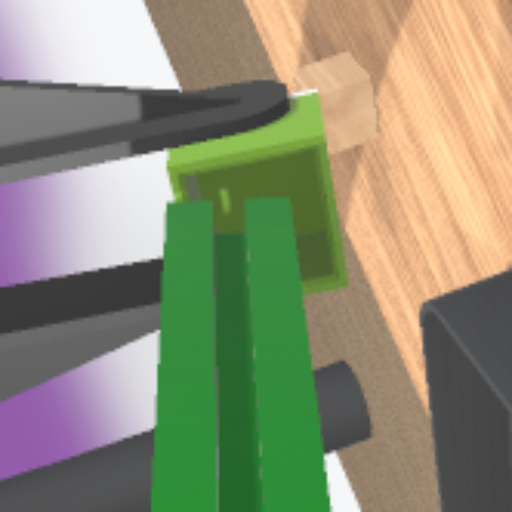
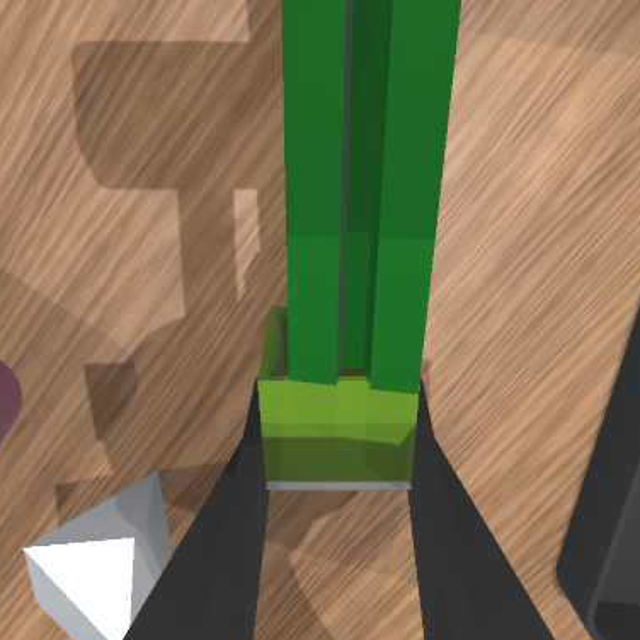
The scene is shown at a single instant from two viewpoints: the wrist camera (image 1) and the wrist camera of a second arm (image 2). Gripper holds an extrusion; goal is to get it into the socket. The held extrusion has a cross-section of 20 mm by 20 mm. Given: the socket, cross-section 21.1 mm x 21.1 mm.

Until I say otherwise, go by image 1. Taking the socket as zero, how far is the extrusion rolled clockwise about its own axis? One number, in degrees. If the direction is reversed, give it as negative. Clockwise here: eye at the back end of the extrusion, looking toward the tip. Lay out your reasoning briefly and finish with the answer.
Across its tip, its midline runs from (171, 261) to (291, 256)
Matched to the socket, that would run from (173, 270) to (290, 247)
So it's rolled about 9° clockwise
Answer: 9
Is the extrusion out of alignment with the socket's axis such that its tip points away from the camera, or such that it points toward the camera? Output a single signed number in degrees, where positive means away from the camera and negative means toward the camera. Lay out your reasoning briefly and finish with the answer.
Tip at (231, 259)
50 mm back along its center line: (237, 418)
If it were straight, that would be at (231, 411)
The difference has a component of 7.0 px away from the camera
At about 6.45 px/mm, that's 7.0 / 6.45 = 1.1 mm
Its back end leans asin(1.1 / 50) = 1° that way, so its tip points toward the camera
Answer: -1
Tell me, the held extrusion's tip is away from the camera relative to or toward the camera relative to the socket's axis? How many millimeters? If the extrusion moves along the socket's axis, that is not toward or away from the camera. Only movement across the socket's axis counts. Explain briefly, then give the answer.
Image 1: tip at (231, 259), socket at (261, 229)
Image 2: tip at (361, 355), socket at (338, 340)
Let g be the gap along the axis, d the offset away from image 1's camera, and s the offset to the right in image 1
s ≈ -5.1 mm
In image 1 it looks 4.5 mm out along the axis: 0.38 g + 0.93 d + 0.03 s = 4.5
In image 2 it looks -2.4 mm out along the axis: 0.87 g - 0.09 d + 0.49 s = -2.4
Solving: g = 0.6 mm, d = 4.8 mm
Answer: 4.8 mm away
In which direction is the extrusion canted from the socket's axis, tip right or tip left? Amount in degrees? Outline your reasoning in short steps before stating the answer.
Tip at (231, 259)
50 mm back along its center line: (237, 418)
If it were straight, that would be at (231, 411)
The difference has a component of 6.5 px right
At about 7.29 px/mm, that's 6.5 / 7.29 = 0.9 mm
Its back end leans asin(0.9 / 50) = 1° that way, so its tip points left
Answer: 1° left
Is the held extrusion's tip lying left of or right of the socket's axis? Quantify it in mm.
5.1 mm left
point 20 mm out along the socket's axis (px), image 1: (263, 281)
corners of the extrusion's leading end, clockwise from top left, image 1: (166, 202), (289, 196), (292, 311), (176, 317)
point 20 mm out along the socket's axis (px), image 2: (338, 228)
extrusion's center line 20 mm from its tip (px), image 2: (367, 238)
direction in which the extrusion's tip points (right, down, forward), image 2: [-0.02, 0.82, 0.57]
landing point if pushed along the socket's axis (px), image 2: (361, 357)
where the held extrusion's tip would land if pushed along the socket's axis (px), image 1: (231, 257)
